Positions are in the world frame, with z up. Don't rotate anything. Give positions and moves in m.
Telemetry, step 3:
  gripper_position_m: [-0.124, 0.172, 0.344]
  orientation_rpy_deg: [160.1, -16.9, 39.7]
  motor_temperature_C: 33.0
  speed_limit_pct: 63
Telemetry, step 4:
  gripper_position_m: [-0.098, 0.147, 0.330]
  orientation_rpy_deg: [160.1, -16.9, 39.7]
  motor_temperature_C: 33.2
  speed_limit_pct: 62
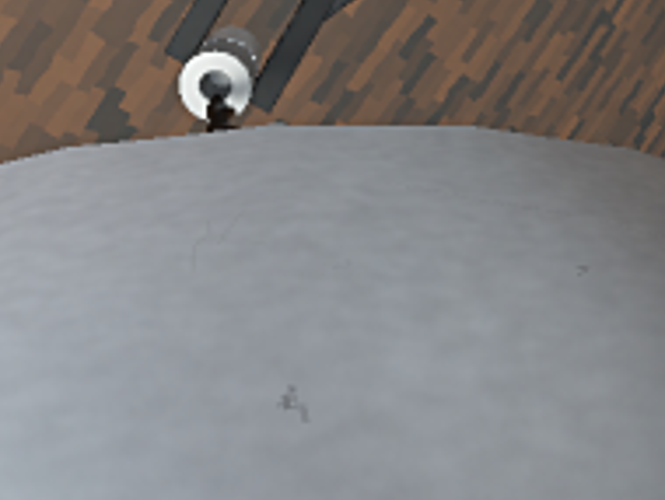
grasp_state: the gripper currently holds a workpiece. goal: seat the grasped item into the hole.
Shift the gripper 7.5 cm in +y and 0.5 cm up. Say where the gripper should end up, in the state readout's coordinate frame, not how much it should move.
[-0.098, 0.222, 0.335]
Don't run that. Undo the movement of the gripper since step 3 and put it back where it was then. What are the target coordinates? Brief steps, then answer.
Now at [-0.098, 0.147, 0.330]
Move by [-0.026, 0.025, 0.014]
x: -0.098 - 0.026 = -0.124
y: 0.147 + 0.025 = 0.172
z: 0.330 + 0.014 = 0.344
=> [-0.124, 0.172, 0.344]
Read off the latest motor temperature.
33.2 C
